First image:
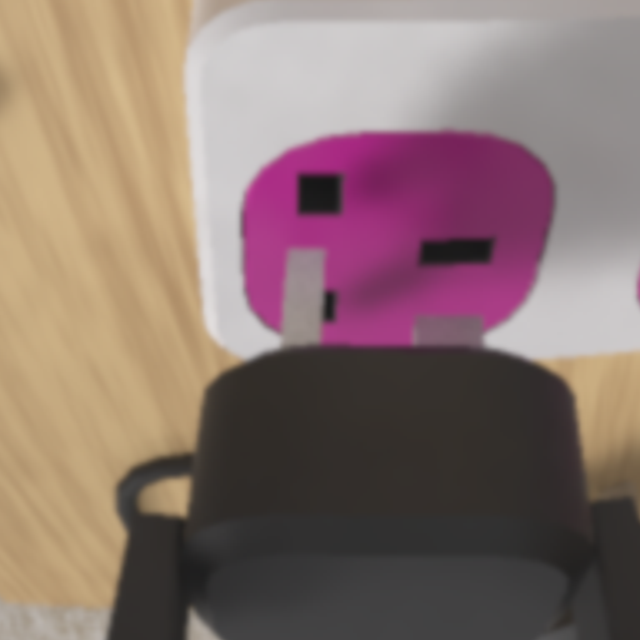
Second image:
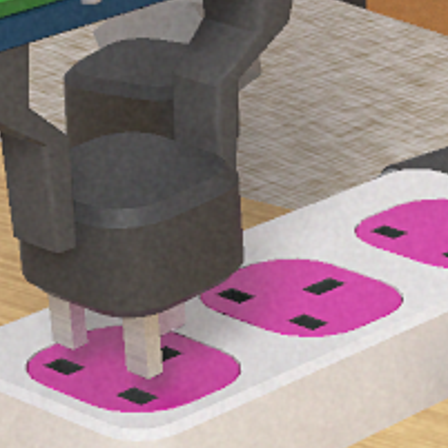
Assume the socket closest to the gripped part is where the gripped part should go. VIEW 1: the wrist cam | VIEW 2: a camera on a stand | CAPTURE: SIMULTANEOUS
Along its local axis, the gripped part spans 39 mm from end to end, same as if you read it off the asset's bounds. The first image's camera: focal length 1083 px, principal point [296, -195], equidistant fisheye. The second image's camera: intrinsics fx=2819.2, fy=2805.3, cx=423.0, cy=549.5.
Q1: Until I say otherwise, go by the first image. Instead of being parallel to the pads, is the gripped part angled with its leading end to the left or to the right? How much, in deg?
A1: 3 degrees right

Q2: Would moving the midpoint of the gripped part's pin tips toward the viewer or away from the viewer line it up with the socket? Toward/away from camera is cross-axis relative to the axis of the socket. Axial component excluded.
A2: Toward

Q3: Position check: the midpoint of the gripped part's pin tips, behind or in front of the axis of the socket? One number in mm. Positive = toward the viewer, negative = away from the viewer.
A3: -4
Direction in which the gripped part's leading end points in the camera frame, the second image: [0.03, 0.86, 0.51]
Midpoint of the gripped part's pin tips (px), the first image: [385, 321]
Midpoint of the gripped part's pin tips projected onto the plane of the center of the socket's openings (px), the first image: [381, 274]
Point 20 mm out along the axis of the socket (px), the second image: [129, 279]

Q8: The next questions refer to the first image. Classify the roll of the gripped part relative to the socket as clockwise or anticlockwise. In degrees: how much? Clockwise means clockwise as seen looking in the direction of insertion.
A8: 0 degrees
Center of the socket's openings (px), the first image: [395, 253]
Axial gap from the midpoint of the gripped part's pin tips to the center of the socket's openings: 7 mm
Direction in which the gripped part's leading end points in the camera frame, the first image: [0.05, -0.46, 0.89]
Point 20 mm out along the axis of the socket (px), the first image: [407, 389]
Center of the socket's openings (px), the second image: [133, 367]
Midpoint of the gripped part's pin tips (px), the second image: [140, 342]
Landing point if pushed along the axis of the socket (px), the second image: [141, 374]
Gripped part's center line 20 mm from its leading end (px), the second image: [132, 254]

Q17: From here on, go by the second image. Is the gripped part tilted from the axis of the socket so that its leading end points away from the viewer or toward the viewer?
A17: Away

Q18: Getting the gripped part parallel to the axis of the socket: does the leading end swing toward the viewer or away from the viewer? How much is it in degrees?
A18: 2 degrees toward

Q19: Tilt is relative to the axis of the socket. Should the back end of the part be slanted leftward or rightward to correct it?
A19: It should be slanted rightward.

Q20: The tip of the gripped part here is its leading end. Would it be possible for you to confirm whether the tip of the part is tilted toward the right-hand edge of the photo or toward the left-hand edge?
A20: It is tilted toward the right-hand edge.
